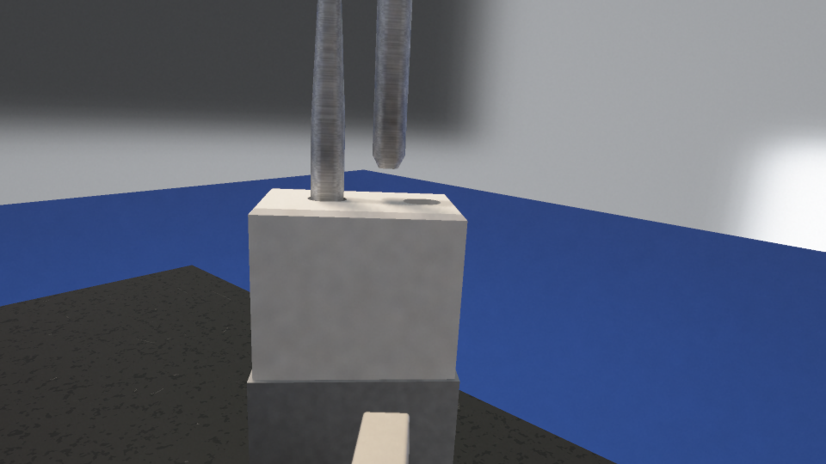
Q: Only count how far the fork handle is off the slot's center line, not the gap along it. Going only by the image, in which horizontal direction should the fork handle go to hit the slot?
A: Rightward
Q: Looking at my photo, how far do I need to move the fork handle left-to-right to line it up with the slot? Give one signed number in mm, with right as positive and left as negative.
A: +11.2 mm
